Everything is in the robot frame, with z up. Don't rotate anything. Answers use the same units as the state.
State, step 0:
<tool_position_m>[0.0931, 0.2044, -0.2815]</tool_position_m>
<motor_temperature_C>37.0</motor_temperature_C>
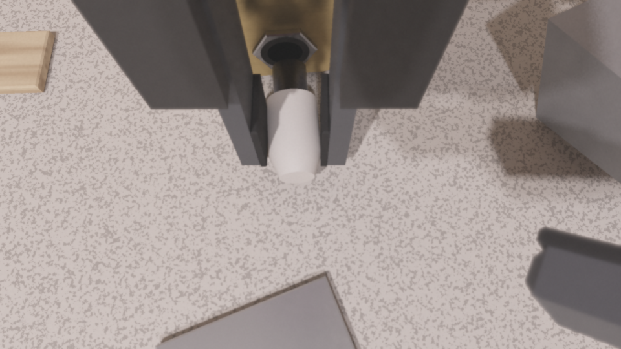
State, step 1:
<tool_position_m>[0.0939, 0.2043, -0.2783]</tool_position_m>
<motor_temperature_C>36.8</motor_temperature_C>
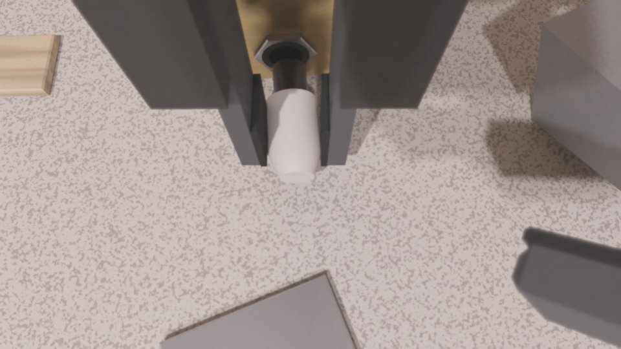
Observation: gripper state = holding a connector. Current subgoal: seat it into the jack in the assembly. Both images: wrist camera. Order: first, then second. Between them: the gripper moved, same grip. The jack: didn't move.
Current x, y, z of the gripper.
[0.0939, 0.2043, -0.2783]
